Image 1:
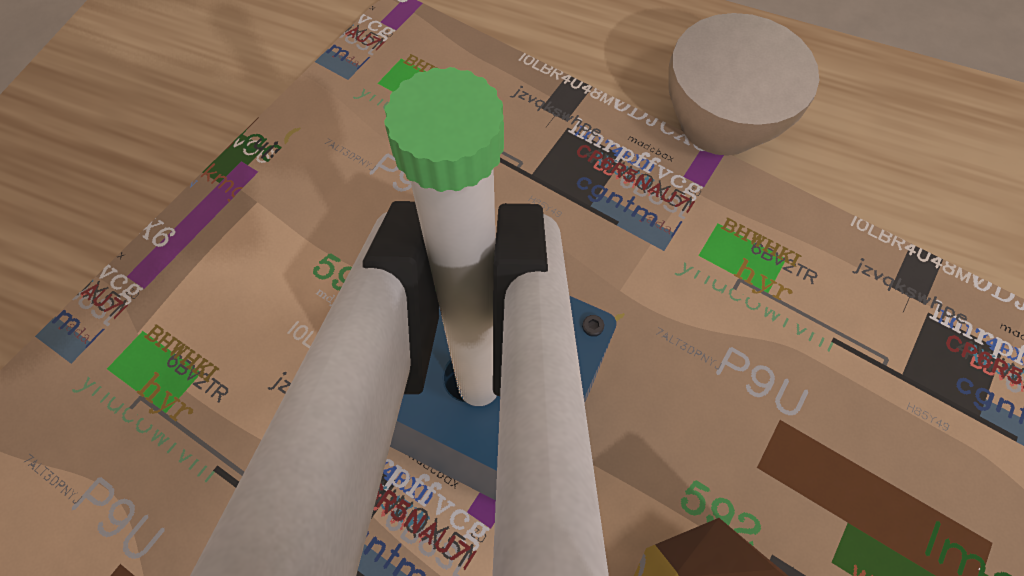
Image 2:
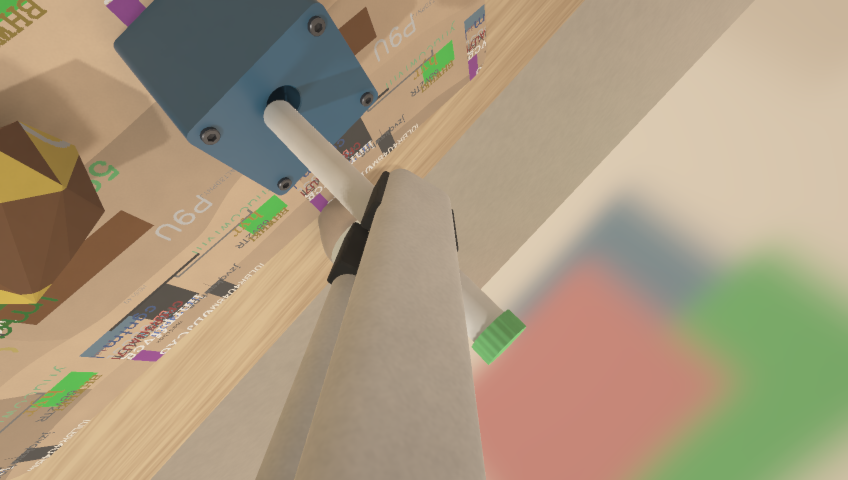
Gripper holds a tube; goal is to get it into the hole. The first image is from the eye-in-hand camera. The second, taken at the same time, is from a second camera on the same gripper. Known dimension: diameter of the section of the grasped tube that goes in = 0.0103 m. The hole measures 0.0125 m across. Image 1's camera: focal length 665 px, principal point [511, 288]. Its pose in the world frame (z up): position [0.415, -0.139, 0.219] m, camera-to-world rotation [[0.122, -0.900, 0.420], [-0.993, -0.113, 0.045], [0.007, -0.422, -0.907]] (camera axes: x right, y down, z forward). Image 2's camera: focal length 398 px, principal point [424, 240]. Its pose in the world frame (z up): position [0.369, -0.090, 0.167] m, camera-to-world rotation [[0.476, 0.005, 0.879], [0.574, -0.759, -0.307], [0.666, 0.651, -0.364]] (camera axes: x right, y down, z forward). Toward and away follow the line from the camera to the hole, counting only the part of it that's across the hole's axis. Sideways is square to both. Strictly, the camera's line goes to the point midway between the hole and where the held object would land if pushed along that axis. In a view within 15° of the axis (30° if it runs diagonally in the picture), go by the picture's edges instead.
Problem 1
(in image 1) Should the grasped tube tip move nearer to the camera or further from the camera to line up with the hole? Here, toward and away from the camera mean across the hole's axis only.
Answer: Further
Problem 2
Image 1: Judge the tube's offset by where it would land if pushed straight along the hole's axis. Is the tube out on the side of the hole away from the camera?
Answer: No
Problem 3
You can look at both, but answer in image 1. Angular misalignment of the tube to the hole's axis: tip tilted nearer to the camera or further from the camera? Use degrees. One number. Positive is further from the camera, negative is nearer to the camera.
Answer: 0
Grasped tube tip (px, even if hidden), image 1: [479, 386]
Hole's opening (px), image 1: [468, 376]
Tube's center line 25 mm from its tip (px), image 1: [474, 353]
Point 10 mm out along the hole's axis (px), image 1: [466, 364]
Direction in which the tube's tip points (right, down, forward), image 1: [-0.01, 0.42, 0.91]
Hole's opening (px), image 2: [284, 103]
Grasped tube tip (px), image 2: [276, 113]
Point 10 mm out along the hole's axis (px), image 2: [301, 119]
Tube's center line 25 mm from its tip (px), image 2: [320, 156]
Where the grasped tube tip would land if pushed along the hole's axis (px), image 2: [273, 109]
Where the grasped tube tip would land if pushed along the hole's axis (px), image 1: [479, 389]
